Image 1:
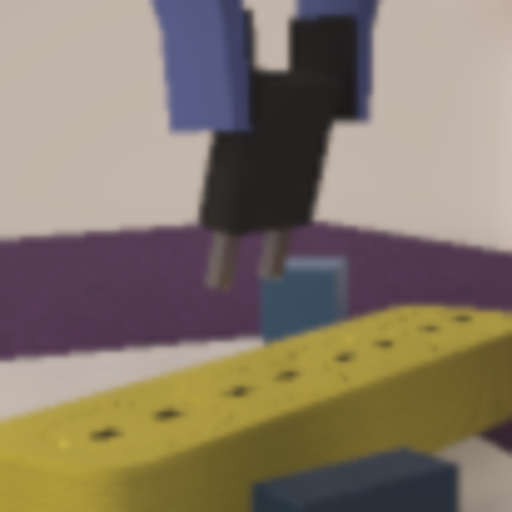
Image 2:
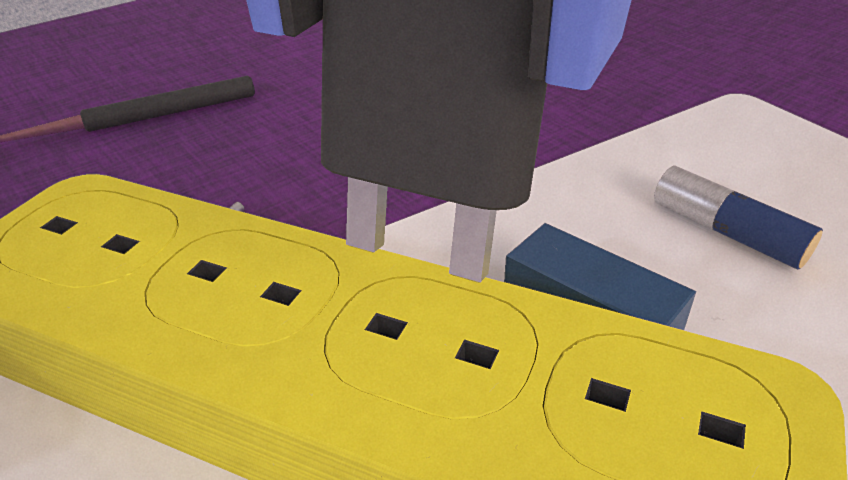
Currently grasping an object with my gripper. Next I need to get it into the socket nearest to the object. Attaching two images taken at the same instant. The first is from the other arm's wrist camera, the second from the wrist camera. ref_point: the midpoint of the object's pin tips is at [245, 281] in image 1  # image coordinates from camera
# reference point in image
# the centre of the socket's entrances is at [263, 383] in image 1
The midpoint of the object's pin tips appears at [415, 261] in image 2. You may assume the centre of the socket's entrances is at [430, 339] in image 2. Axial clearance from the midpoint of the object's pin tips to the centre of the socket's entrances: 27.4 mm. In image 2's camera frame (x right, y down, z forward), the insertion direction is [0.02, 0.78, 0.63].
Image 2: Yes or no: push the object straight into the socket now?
No. Swing the object's top 6 degrees to the left and 14 degrees nearer to the camera, pivoting on its lower end. Move the object 2.6 mm to the right and 4.9 mm further from the camera. Then push it straight in.
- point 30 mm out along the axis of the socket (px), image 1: [260, 273]
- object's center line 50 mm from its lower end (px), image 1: [280, 96]
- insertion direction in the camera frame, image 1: [0.03, 0.98, 0.20]
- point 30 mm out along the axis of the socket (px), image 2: [427, 234]
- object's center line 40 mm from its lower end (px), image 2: [432, 46]
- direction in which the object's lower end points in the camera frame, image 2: [-0.08, 0.90, 0.42]
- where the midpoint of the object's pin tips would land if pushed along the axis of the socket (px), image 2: [419, 356]
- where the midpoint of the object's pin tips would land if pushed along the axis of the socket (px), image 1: [248, 380]
